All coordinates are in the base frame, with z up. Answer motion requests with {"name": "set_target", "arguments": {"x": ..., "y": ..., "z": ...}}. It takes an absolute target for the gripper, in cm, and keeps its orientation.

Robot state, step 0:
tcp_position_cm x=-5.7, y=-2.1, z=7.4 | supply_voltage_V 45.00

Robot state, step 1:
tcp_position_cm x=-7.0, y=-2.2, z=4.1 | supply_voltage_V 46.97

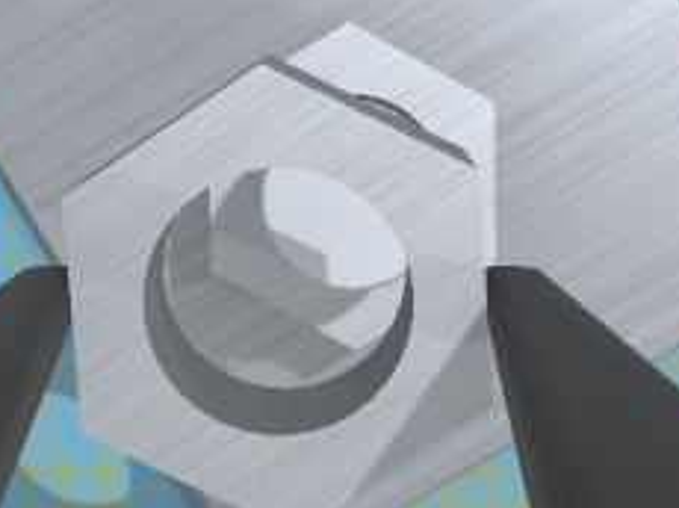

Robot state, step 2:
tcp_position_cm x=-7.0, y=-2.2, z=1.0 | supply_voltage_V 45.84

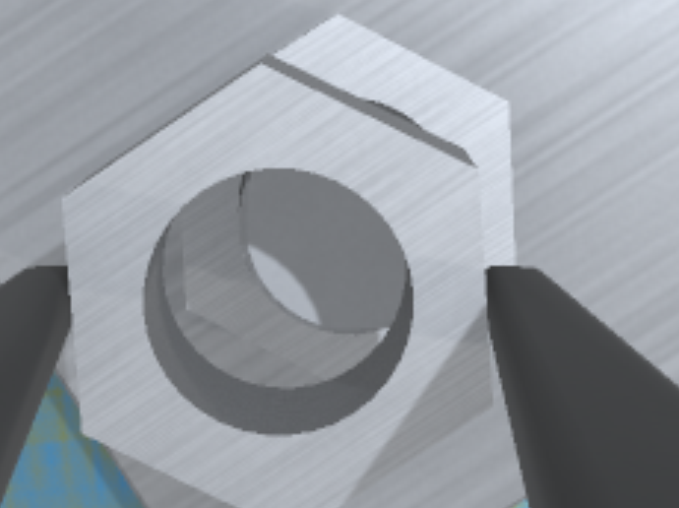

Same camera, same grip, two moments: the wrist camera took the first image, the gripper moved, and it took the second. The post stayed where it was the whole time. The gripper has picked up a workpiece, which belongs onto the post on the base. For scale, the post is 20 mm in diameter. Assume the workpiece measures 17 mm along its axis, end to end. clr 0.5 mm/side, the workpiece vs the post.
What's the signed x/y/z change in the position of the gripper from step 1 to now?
x=0.0, y=0.0, z=-3.1
